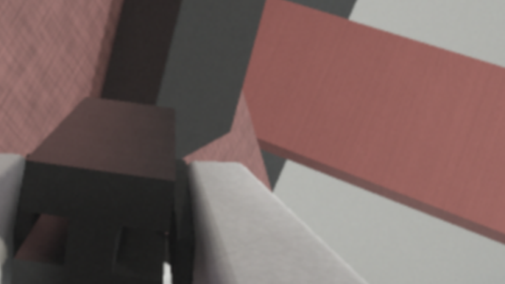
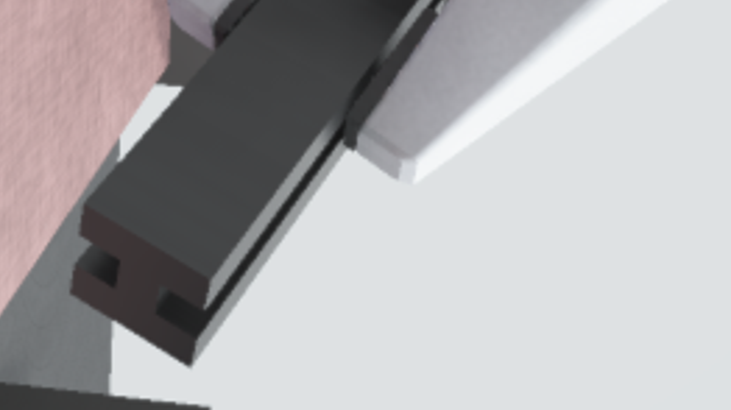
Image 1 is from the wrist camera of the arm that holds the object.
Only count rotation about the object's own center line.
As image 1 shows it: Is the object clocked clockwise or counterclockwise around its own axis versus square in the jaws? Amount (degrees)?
clockwise, 5.0°
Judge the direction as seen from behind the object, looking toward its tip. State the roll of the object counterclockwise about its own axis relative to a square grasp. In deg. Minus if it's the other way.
-5.0
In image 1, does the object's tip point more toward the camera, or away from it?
away
